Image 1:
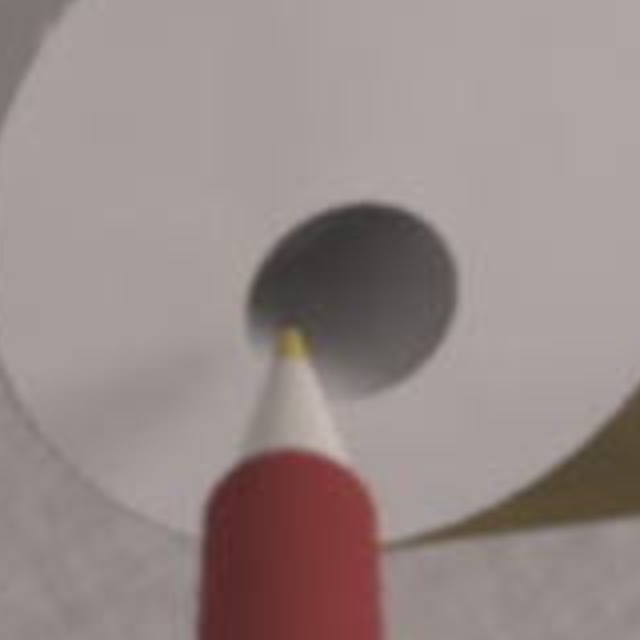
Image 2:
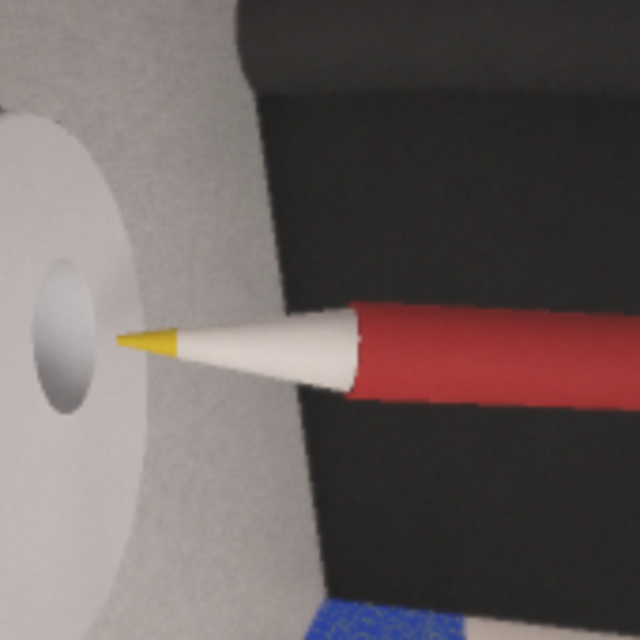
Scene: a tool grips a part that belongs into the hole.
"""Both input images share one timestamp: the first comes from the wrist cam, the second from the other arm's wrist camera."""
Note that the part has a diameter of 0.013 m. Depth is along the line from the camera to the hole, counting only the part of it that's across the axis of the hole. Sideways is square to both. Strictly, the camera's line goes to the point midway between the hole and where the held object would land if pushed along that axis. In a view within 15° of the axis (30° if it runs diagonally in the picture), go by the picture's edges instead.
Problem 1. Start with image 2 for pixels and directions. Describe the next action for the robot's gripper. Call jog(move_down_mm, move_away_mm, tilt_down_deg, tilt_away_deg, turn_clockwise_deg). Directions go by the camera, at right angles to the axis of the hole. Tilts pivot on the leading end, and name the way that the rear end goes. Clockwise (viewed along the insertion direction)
jog(-0.2, -6.7, -2, -15, 0)
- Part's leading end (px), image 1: (290, 336)
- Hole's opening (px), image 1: (352, 304)
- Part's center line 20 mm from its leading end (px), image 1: (290, 453)
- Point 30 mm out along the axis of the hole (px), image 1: (464, 478)
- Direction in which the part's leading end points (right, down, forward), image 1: [0.02, -0.49, 0.87]
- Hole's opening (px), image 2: (67, 337)
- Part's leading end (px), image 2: (117, 340)
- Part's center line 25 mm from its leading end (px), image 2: (306, 348)
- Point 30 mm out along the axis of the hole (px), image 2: (309, 341)
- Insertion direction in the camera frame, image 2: [-0.99, -0.04, 0.17]
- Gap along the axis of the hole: 4 mm
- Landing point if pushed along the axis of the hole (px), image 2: (88, 339)
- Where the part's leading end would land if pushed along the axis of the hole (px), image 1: (277, 314)
